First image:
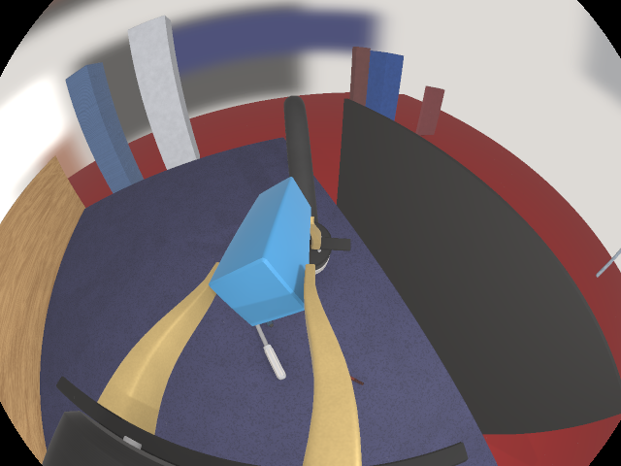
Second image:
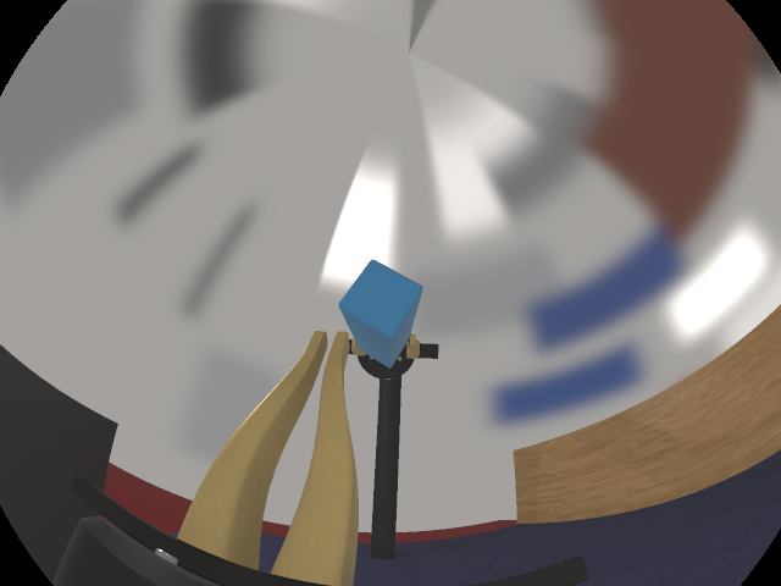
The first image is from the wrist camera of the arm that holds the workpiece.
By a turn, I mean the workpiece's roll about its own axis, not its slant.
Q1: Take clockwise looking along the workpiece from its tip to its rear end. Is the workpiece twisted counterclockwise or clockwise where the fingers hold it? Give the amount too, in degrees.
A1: 28° clockwise
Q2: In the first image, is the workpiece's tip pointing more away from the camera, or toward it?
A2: Away
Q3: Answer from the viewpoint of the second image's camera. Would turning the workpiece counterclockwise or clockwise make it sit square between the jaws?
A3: Counterclockwise
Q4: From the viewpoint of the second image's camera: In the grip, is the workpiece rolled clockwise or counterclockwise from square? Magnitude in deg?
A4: 28° clockwise
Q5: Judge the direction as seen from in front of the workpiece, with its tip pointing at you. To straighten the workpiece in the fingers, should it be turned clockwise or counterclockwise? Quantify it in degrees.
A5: 28° counterclockwise
